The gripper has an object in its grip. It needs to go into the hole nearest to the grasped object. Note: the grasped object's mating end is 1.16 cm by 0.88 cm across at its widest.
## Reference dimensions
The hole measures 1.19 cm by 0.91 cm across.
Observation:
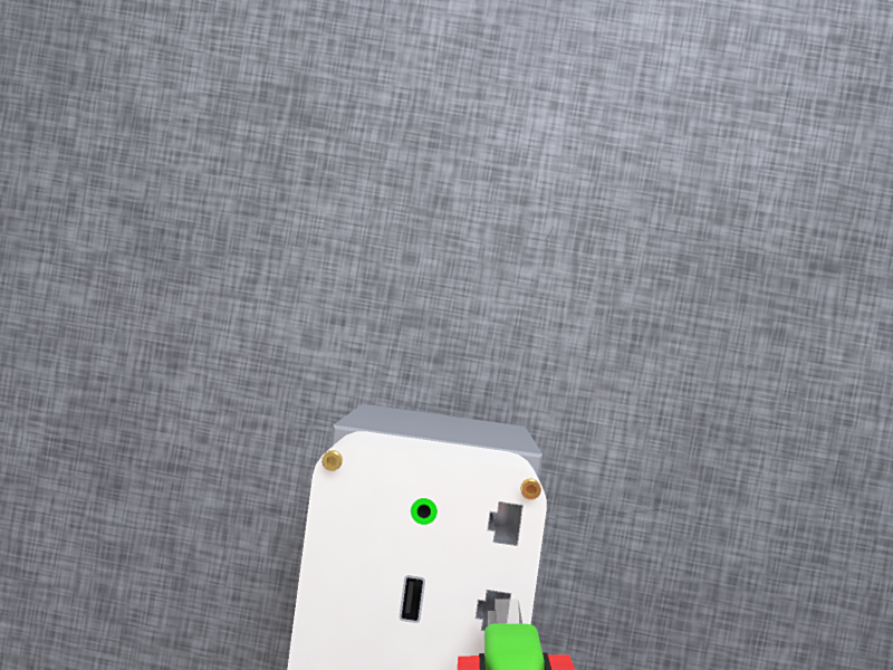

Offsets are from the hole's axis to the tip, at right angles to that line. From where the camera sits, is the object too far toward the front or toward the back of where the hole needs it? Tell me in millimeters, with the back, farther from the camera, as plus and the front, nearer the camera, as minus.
-2 mm
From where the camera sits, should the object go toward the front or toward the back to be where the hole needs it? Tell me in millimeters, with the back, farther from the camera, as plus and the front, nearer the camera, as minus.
+2 mm
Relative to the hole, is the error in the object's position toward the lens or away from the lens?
Toward the lens
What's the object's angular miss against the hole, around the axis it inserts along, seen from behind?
9 degrees counterclockwise
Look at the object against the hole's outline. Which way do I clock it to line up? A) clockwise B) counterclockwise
A
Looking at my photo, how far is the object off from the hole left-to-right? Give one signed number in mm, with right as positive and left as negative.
+3 mm
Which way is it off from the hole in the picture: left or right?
Right
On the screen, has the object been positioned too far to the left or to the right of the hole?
It has been positioned too far to the right.
